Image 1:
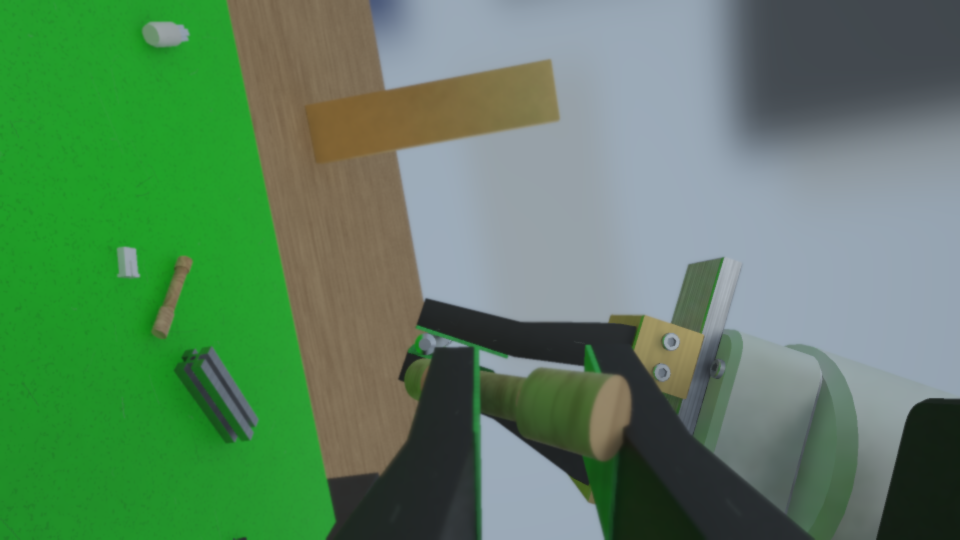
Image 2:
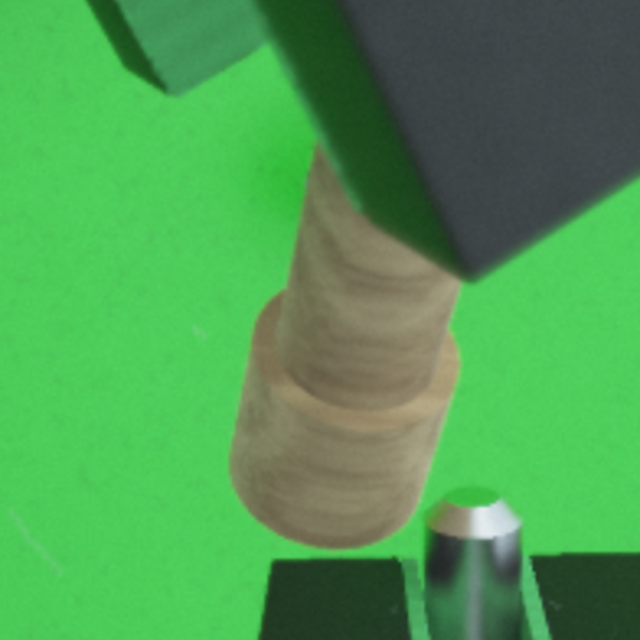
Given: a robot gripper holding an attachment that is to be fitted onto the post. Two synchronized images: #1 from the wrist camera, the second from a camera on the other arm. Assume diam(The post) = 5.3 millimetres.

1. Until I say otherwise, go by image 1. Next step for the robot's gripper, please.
Swing the attachment's back end 30.0° to the left, pivoting on its leading end. Move the attachment 8.2 mm toward the top of the picture. Then push it straight on.
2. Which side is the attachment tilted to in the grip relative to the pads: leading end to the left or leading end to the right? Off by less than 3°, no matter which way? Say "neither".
Left
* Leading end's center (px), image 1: [423, 379]
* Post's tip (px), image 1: [424, 344]
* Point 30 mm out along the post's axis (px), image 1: [408, 350]
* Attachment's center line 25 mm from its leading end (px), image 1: [475, 390]
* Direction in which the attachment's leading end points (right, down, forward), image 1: [-0.50, 0.08, 0.86]
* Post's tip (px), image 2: [472, 496]
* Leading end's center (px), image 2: [324, 474]
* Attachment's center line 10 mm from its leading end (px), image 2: [358, 341]
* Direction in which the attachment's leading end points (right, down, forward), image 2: [-0.15, 0.70, 0.70]
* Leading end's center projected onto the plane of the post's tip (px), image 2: [325, 519]
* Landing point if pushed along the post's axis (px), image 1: [424, 378]
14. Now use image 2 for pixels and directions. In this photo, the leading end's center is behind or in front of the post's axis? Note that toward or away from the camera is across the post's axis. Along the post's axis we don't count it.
In front
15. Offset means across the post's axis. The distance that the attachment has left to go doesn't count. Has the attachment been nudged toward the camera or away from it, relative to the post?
Toward it
